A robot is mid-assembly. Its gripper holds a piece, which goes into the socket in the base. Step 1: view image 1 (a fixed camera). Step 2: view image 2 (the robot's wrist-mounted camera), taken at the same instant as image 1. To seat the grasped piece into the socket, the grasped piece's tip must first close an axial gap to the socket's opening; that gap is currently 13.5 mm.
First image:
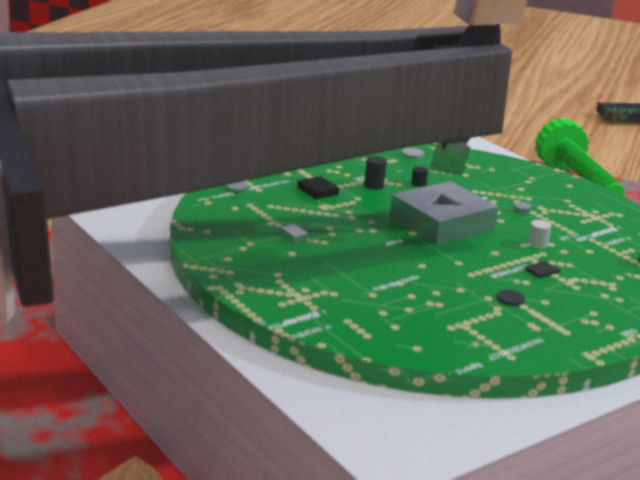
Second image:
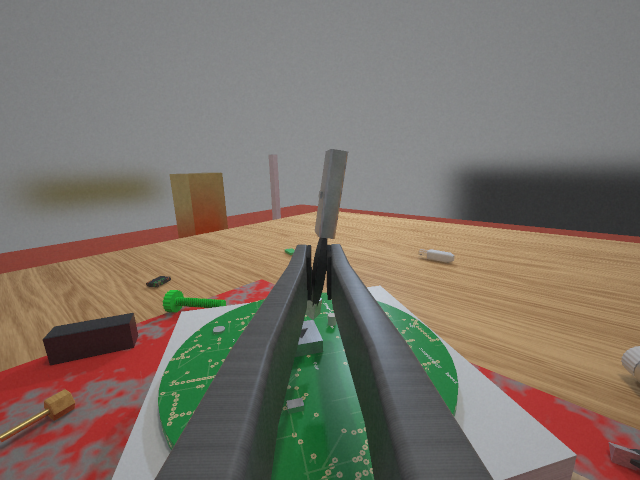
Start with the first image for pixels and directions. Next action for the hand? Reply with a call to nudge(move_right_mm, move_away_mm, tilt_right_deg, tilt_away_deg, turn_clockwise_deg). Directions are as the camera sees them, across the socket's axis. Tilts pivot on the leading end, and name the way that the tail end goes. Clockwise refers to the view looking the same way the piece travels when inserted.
nudge(1.2, 9.5, -7, 7, -6)
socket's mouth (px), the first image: (445, 200)
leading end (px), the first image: (445, 168)
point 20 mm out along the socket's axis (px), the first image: (453, 136)
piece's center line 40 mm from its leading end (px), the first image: (482, 36)
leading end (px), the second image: (312, 315)
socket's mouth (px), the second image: (299, 332)
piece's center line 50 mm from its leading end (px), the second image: (325, 225)
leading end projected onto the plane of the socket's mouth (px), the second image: (312, 337)
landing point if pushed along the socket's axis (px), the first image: (439, 212)
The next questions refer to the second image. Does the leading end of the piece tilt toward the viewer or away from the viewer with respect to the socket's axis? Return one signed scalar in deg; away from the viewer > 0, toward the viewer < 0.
-2
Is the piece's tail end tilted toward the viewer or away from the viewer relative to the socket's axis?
away
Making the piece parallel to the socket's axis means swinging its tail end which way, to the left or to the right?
left
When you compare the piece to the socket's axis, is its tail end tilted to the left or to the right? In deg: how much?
right, 10 deg
